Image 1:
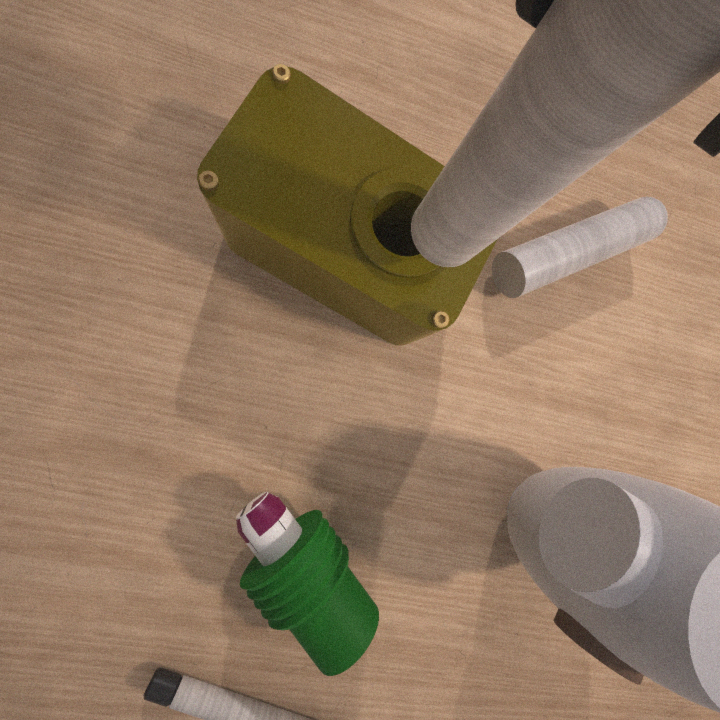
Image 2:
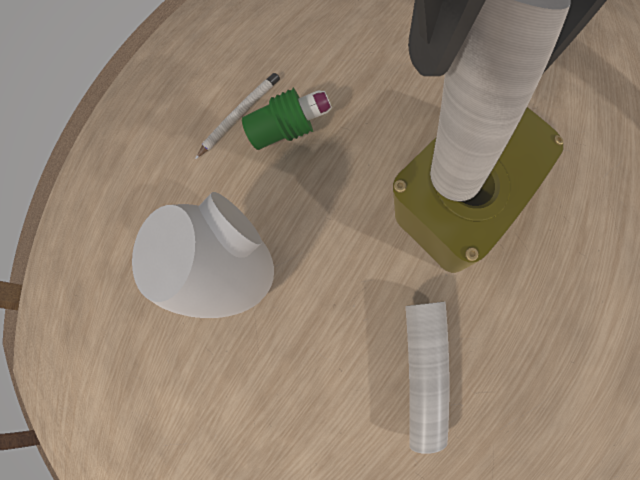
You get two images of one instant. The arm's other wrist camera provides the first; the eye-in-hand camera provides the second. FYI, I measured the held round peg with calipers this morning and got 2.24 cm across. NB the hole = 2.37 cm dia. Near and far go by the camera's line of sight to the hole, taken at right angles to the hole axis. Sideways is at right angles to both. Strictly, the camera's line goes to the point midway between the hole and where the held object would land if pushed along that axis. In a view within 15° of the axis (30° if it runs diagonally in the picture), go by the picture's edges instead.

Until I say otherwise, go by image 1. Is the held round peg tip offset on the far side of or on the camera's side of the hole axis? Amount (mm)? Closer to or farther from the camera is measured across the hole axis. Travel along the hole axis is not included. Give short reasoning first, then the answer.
Image 1: tip at (446, 231), hole at (406, 220)
Image 2: tip at (456, 175), hole at (473, 180)
Let g be the gap along the axis, d the offset away from image 1's camera, and s the offset to the right in image 1
s ≈ 12.1 mm
In image 1 it looks 4.0 mm out along the axis: 0.52 g + 0.85 d - 0.08 s = 4.0
In image 2 it looks -1.7 mm out along the axis: 0.48 g - 0.3 d - 0.82 s = -1.7
Solving: g = 15.0 mm, d = -3.4 mm
So: camera's side, 3.4 mm
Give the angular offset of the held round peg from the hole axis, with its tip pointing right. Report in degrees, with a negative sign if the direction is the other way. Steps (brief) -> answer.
Tip at (446, 231)
50 mm back along its center line: (571, 98)
If it were straight, that would be at (571, 98)
The difference has a component of 0.0 px left
At about 6.07 px/mm, that's 0.0 / 6.07 = 0.0 mm
Its top leans asin(0.0 / 50) = 0° that way
So: 0
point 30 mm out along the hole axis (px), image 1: (441, 167)
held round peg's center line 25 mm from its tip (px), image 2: (468, 143)
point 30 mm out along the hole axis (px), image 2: (490, 148)
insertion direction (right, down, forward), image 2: [0.28, 0.22, 0.94]
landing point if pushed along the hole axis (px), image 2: (451, 189)
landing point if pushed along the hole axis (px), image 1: (428, 250)
